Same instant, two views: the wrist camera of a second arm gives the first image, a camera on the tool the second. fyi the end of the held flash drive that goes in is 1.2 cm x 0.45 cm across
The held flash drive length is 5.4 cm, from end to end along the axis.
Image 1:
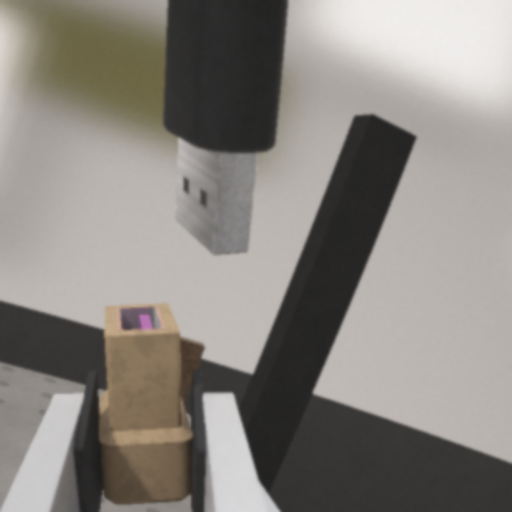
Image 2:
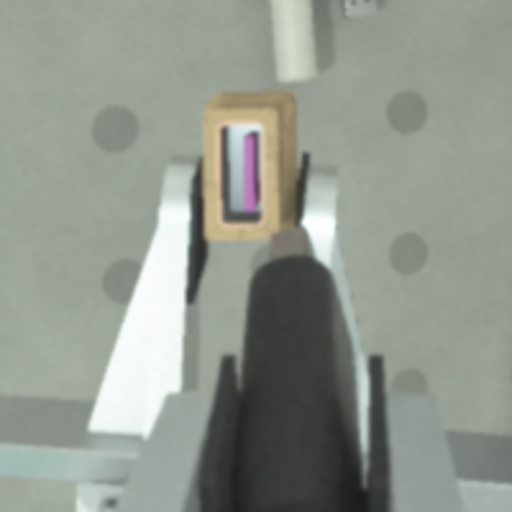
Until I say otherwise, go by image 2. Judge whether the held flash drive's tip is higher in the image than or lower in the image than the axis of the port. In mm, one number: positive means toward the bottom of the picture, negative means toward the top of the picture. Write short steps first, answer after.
Tip at (302, 273), port at (240, 174)
Gap along the axis ≈ 12.3 mm
Pushed straight in, it lands at (305, 255)
Its miss has a component of 81.8 px toward the bottom of the picture
Scale that way ≈ 7.72 px/mm
Offset = 81.8 / 7.72 = 10.6 mm
Final answer: 10.6
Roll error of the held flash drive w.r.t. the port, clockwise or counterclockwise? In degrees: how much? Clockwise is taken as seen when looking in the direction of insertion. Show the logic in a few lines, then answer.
Across its tip, its midline runs from (283, 278) to (320, 269)
Matched to the port, that would run from (282, 274) to (321, 273)
So it's rolled about 15° counterclockwise
Final answer: 15° counterclockwise
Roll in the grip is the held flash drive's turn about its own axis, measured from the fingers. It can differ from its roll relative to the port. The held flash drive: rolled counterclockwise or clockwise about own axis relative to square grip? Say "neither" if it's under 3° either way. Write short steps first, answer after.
Across its tip, its midline runs from (283, 278) to (320, 269)
Square in the fingers, that would run from (282, 274) to (321, 273)
So it's rolled about 15° counterclockwise
Final answer: counterclockwise
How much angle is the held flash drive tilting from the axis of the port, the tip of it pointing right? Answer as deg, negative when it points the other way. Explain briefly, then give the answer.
Tip at (302, 273)
30 mm back along its center line: (302, 407)
If it were straight, that would be at (290, 336)
The difference has a component of 10.3 px right
At about 10.81 px/mm, that's 10.3 / 10.81 = 1.0 mm
Its tail end leans asin(1.0 / 30) = 2° that way, so its tip points left
Final answer: -2
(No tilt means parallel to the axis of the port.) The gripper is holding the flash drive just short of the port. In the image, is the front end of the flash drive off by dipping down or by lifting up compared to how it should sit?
up
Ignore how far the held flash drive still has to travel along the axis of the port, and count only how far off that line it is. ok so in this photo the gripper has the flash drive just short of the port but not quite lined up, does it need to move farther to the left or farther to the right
farther to the left
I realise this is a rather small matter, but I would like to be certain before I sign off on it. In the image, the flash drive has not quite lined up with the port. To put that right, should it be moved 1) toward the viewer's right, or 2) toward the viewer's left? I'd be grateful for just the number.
2
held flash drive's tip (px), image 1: (209, 236)
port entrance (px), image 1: (139, 318)
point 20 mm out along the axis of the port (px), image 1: (134, 171)
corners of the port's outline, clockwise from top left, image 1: (119, 308), (155, 306), (162, 329), (121, 330)
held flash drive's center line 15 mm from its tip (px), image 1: (218, 111)
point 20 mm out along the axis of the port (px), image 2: (224, 193)
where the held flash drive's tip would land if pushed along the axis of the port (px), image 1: (210, 336)
